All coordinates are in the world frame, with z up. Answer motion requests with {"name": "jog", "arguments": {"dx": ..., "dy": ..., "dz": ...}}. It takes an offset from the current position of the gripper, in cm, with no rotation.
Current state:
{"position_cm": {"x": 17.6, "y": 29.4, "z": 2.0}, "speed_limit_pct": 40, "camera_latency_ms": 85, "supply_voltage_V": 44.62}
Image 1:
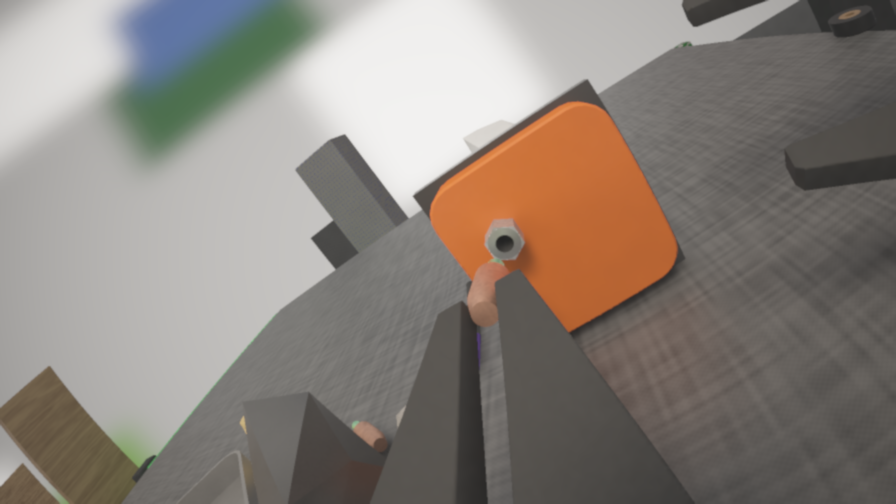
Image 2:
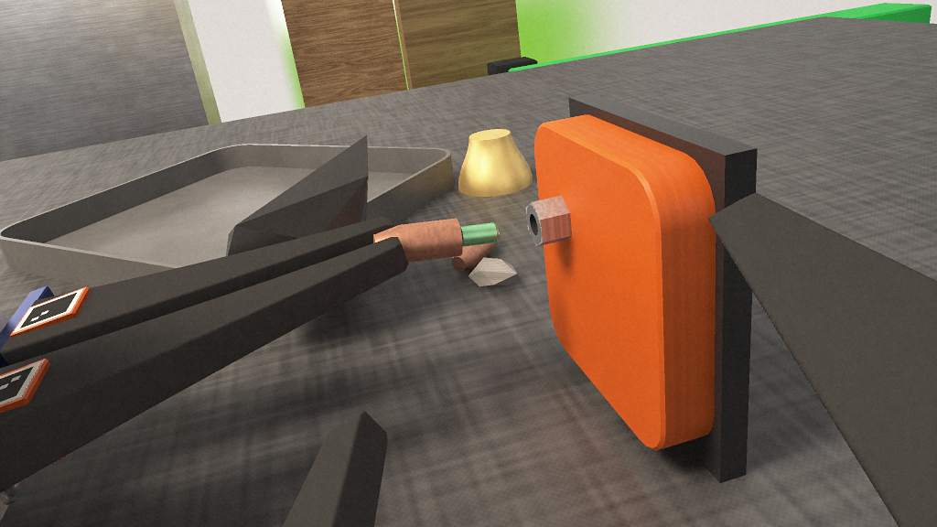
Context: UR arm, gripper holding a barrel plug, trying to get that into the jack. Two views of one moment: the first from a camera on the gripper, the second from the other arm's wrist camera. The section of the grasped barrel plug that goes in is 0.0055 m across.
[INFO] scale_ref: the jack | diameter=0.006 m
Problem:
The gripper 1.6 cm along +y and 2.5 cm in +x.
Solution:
{"name": "jog", "arguments": {"dx": 2.5, "dy": 1.6, "dz": 0.0}}
